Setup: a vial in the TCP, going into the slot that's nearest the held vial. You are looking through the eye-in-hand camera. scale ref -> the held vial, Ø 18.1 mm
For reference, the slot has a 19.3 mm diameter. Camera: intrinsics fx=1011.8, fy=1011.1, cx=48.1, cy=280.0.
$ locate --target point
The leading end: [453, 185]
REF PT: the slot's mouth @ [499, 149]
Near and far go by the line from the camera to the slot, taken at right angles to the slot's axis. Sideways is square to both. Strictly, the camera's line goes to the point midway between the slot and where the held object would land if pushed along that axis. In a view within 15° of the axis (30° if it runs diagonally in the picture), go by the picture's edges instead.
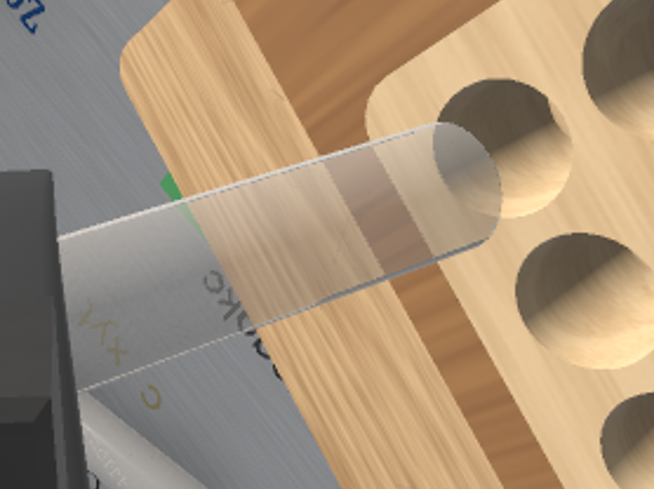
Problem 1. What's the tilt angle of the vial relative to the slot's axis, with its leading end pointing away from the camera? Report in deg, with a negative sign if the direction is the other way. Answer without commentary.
-14.3
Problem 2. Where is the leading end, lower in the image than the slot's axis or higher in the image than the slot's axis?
lower
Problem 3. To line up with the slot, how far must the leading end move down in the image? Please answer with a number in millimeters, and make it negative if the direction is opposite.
-1.5
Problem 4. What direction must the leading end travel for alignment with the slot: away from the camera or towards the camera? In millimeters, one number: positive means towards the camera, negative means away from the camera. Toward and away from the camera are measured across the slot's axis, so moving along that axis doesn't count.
5.7
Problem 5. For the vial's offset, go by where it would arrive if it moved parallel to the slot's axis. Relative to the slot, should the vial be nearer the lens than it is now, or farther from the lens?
Nearer
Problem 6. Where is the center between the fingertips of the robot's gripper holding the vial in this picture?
[16, 295]
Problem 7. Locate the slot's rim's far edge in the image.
[442, 178]
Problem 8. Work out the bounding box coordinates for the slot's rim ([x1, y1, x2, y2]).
[433, 79, 572, 217]
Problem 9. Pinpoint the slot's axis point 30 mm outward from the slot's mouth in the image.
[375, 212]
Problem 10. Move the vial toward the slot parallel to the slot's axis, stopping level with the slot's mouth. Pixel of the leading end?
[470, 176]
